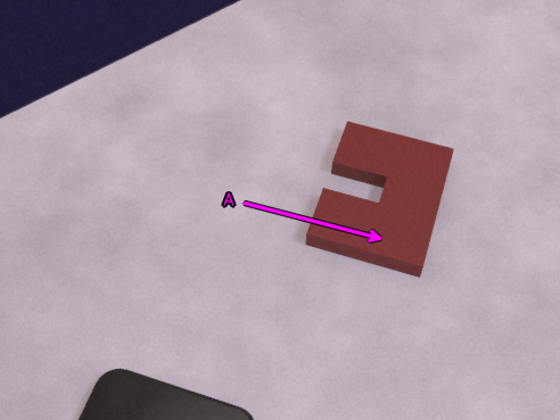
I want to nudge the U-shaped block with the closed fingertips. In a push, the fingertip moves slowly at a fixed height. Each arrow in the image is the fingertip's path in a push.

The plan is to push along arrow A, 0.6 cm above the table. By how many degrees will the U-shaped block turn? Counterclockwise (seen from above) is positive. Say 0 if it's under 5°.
35
